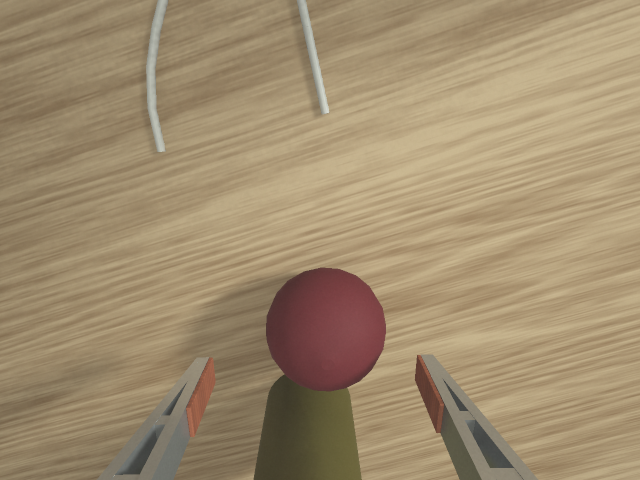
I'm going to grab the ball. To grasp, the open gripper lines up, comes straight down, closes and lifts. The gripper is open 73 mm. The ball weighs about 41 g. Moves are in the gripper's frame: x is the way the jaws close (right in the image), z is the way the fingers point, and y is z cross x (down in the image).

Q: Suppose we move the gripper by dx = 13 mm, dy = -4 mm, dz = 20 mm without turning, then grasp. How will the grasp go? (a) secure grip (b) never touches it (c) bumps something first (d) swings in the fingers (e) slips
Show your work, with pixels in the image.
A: Open fingertips: (258, 329) and (433, 328)
Their height above the table: 29 mm
Way in: clear.
The fingers overlap it by 22 mm from their tips.
Width at the pads: 49 mm
Once gripped, the pads press on it about 10° from head-on.
Weight: about 41 g
Center of mass: (325, 326), 1 mm horizontally from the middle of where it's gripped
The pads can hold that.
Answer: a
